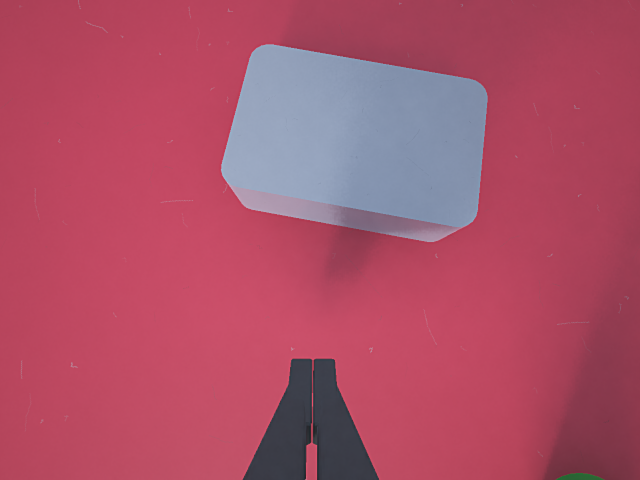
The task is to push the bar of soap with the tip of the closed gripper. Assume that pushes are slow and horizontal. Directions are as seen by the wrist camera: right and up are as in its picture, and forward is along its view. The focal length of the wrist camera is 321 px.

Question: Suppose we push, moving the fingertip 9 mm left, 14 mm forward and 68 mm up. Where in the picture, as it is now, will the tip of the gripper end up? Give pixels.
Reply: (287, 159)

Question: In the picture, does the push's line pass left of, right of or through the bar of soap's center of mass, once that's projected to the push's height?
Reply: Left of it

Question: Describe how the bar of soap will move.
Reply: It slides, and turns clockwise by about 20° (seen from above).

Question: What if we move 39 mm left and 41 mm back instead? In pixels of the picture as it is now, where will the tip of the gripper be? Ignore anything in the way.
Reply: (97, 455)

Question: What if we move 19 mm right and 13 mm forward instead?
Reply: (366, 352)

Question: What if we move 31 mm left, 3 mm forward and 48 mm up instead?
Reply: (218, 213)
